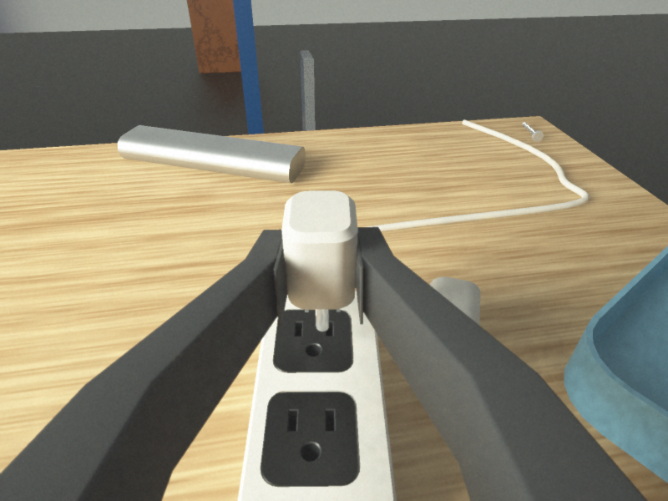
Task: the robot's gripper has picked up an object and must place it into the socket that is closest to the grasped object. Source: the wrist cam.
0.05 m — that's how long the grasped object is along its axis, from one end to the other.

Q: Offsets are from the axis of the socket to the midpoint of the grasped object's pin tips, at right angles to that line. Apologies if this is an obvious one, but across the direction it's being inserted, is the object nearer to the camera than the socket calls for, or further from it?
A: further
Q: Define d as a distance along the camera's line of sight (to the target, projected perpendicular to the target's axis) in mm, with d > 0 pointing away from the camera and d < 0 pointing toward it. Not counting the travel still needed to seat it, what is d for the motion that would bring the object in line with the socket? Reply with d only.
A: -3.3
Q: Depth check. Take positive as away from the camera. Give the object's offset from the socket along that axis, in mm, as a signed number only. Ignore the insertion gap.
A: +3.3
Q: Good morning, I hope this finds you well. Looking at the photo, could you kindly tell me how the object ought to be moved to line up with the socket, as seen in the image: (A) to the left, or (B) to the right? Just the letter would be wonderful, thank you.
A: A
